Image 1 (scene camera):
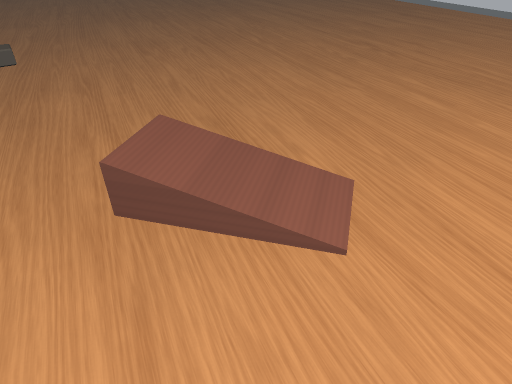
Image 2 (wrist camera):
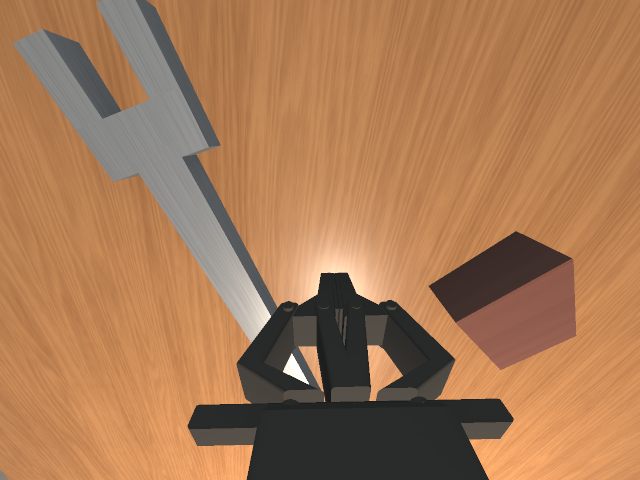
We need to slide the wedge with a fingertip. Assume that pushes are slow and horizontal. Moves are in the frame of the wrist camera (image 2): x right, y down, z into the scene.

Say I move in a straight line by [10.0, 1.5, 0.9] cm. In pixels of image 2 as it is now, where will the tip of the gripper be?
[496, 307]

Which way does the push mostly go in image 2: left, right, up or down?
right

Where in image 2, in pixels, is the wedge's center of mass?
[508, 309]

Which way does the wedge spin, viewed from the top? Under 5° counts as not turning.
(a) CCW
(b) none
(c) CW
b

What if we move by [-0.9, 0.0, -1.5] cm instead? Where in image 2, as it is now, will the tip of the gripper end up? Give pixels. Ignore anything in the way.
[317, 292]
